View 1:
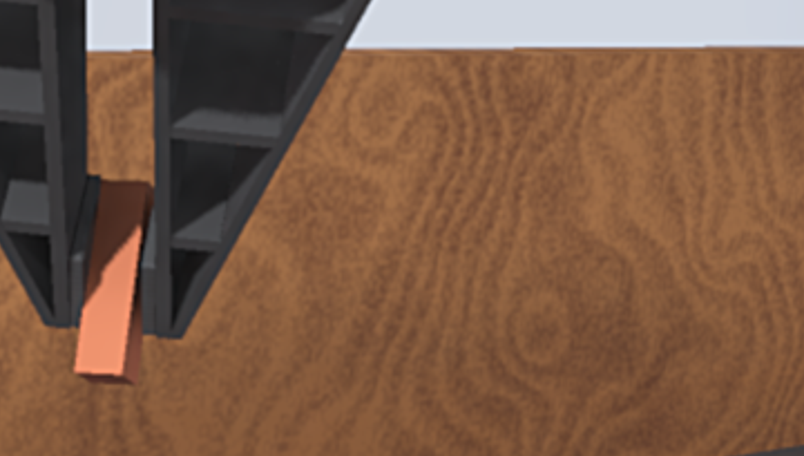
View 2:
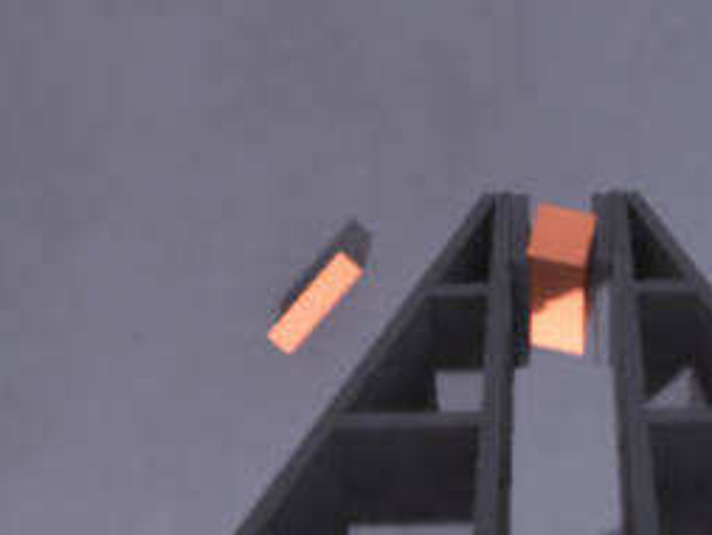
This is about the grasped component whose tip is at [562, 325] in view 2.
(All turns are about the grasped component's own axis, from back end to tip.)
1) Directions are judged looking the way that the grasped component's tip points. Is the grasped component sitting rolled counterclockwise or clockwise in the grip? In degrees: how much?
13.7° clockwise

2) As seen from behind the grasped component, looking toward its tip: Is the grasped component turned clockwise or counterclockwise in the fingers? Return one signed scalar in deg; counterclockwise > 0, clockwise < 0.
-13.7

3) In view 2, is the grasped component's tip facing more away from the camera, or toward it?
away

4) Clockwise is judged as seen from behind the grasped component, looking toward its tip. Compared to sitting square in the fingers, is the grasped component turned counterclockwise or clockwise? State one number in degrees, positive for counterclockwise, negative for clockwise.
-13.7
